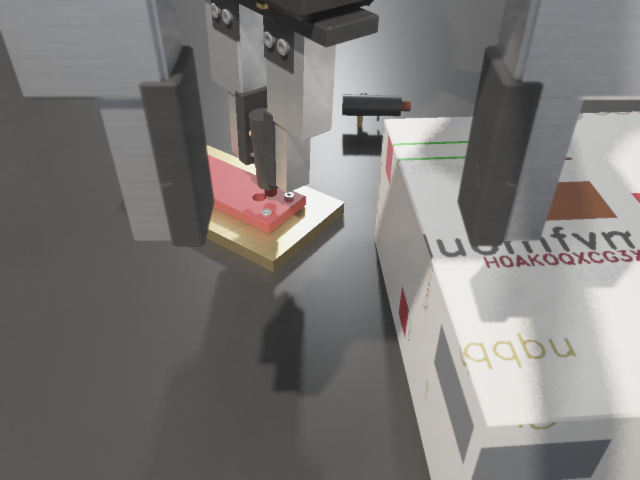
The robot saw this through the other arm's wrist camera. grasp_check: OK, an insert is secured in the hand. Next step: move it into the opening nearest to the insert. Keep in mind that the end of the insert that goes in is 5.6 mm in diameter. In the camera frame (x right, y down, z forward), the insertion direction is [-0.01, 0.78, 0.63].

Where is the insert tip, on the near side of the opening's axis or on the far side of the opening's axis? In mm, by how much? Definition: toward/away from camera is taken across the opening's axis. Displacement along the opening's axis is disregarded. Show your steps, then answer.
Tip at (271, 193), opening at (259, 197)
Gap along the axis ≈ 3.0 mm
Pushed straight in, it lands at (271, 199)
Its miss has a component of 2.6 px to the near side
Scale that way ≈ 1.28 px/mm
Offset = 2.6 / 1.28 = 2.0 mm
Answer: 2.0 mm to the near side
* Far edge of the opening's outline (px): (259, 193)
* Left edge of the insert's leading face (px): (264, 194)
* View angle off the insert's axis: 57°
